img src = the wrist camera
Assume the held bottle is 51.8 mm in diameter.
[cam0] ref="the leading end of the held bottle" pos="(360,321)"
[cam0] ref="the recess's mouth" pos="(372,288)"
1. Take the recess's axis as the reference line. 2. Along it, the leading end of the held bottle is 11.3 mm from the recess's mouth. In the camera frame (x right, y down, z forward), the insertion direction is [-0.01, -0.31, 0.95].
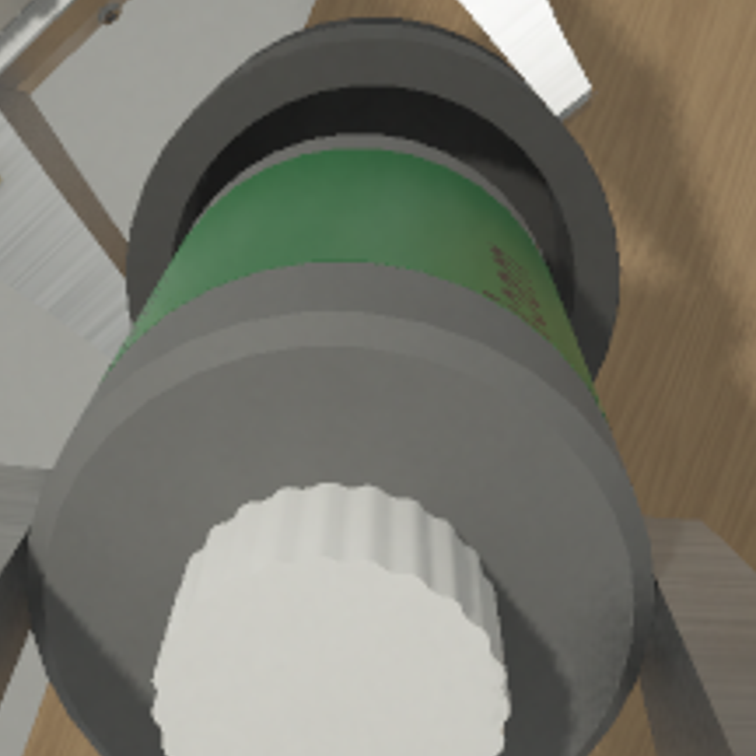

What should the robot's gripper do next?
It's lined up and straight, so push it straight in.
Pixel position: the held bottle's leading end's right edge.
(536,330)
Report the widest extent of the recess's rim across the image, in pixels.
404
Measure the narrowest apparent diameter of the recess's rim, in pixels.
387
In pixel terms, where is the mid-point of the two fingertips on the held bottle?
(344,527)
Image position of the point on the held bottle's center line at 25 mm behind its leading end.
(355,386)
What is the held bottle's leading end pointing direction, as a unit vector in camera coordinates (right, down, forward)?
[0.00, -0.32, 0.95]
